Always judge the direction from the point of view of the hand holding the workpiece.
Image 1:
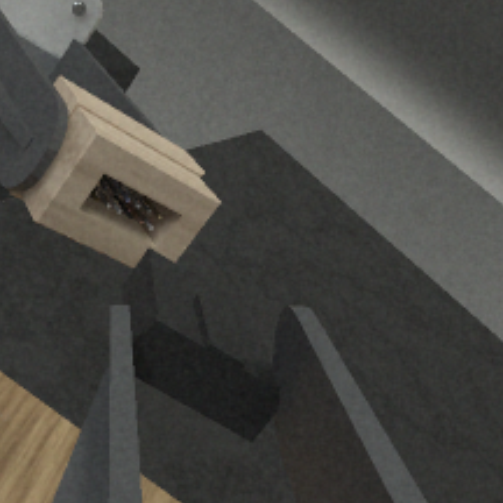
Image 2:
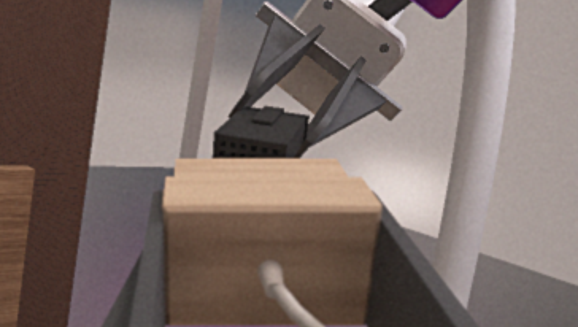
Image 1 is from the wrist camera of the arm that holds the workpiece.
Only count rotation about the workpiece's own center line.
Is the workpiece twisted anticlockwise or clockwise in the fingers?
clockwise

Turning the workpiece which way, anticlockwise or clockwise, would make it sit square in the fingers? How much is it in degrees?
32° anticlockwise
